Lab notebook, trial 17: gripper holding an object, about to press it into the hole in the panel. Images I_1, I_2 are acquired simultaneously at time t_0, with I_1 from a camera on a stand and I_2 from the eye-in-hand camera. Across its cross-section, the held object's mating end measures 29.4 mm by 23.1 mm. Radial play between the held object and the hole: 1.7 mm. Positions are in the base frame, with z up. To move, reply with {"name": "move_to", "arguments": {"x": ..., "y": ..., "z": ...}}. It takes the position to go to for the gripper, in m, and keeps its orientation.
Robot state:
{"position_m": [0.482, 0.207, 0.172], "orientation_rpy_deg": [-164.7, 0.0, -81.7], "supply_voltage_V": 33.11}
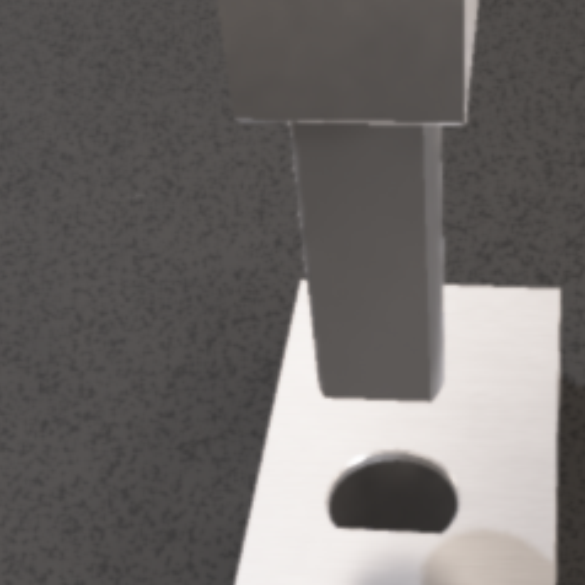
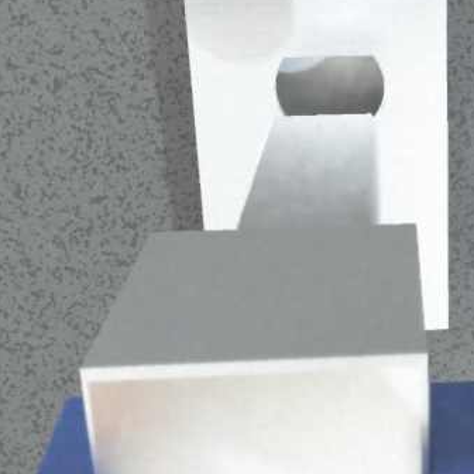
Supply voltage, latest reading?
33.11 V
